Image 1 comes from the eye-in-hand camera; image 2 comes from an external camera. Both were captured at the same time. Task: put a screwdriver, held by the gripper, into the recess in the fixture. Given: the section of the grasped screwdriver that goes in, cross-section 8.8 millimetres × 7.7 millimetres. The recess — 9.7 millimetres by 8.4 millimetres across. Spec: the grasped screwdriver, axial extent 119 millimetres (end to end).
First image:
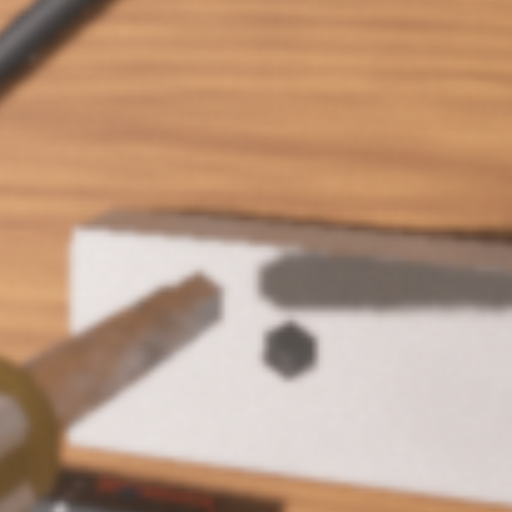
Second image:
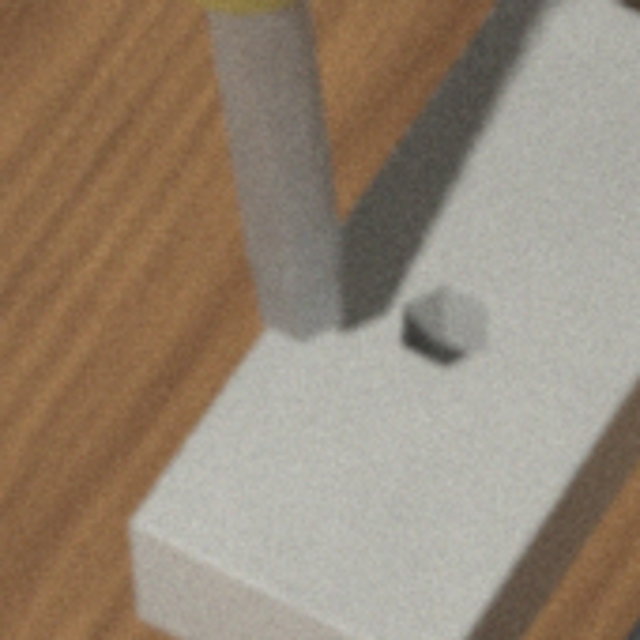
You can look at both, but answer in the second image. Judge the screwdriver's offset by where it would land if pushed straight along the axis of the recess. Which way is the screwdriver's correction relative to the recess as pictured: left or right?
Right
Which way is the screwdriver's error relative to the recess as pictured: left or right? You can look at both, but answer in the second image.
Left
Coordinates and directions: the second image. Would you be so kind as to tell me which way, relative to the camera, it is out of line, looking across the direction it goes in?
Toward the camera
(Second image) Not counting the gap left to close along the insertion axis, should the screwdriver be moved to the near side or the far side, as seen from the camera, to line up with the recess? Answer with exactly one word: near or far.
far
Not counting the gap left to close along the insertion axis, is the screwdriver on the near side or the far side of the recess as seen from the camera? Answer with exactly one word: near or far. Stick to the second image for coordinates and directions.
near
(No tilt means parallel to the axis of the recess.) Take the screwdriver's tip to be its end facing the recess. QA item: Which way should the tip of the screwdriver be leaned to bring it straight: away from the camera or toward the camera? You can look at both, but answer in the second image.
The tip should be leaned 4° toward the camera.
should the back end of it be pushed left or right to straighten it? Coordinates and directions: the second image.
right
